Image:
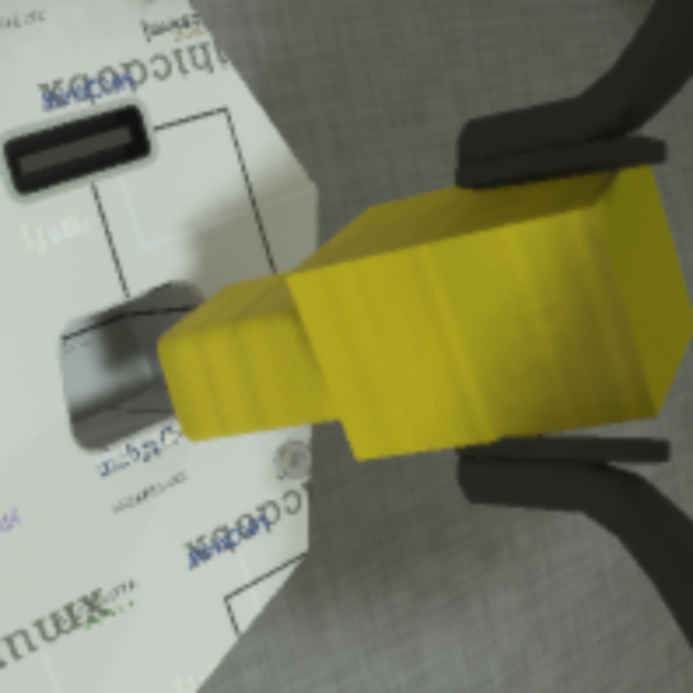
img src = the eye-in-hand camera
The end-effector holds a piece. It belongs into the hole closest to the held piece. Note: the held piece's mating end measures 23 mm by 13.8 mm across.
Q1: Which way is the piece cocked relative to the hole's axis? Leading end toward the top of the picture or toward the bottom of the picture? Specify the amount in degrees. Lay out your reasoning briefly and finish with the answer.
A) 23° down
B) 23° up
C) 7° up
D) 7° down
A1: Leading end at (210, 358)
50 mm back along its center line: (578, 285)
If it were straight, that would be at (490, 348)
The difference has a component of 63.0 px toward the top of the picture
At about 9.75 px/mm, that's 63.0 / 9.75 = 6.5 mm
Its back end leans asin(6.5 / 50) = 7° that way, so its leading end points toward the bottom of the picture
Answer: D
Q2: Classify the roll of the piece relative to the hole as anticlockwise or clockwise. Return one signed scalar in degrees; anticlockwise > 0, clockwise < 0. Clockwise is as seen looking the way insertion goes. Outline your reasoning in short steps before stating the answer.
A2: Across its leading end, its midline runs from (191, 312) to (229, 404)
Matched to the hole, that would run from (194, 310) to (225, 406)
So it's rolled about 7° anticlockwise
Answer: 7
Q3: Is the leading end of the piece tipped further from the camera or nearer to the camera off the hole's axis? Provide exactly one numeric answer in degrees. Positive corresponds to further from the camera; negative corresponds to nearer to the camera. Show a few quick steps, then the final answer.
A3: Leading end at (210, 358)
50 mm back along its center line: (578, 285)
If it were straight, that would be at (490, 348)
The difference has a component of 115.5 px further from the camera
At about 6.58 px/mm, that's 115.5 / 6.58 = 17.6 mm
Its back end leans asin(17.6 / 50) = 21° that way, so its leading end points nearer to the camera
Answer: -21
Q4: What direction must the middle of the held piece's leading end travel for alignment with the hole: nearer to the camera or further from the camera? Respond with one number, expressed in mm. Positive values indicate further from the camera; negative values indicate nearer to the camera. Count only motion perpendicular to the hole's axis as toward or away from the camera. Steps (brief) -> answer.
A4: Leading end at (210, 358), hole at (145, 362)
Gap along the axis ≈ 9.6 mm
Pushed straight in, it lands at (171, 360)
Its miss has a component of 26.3 px further from the camera
Scale that way ≈ 6.48 px/mm
Offset = 26.3 / 6.48 = 4.1 mm
Answer: -4.1
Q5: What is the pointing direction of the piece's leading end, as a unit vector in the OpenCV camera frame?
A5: [-0.85, 0.15, 0.51]
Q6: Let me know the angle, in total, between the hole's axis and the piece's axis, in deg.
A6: 22°
